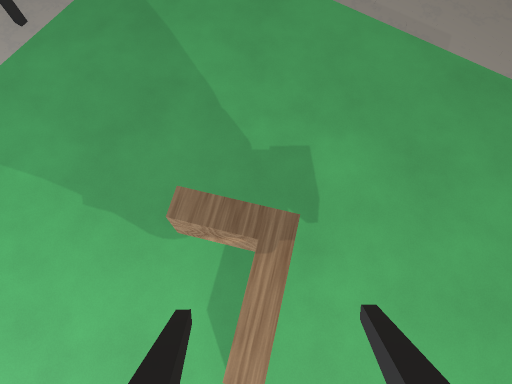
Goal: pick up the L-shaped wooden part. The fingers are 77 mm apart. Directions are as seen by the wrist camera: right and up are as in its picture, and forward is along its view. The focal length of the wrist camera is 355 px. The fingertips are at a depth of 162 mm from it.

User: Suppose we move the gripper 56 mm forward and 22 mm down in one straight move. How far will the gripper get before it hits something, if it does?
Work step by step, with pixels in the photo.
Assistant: Path of the gripper's tip: [276, 313] to [270, 318]
Height above the table: 57 mm to -3 mm
After 55 mm, a finger hits the table at [198, 325].
Answer: About 55 mm
